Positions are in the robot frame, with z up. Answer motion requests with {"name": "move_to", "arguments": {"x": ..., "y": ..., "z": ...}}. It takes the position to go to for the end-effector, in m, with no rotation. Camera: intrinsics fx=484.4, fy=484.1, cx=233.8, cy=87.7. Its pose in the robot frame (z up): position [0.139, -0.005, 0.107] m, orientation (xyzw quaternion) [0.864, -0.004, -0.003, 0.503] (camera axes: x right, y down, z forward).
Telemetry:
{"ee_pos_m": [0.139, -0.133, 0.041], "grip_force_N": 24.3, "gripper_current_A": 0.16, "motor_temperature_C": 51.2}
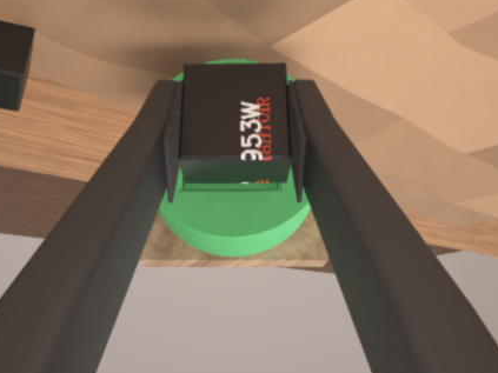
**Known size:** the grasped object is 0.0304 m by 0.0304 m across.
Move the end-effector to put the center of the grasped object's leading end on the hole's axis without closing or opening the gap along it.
{"name": "move_to", "arguments": {"x": 0.137, "y": -0.133, "z": 0.038}}
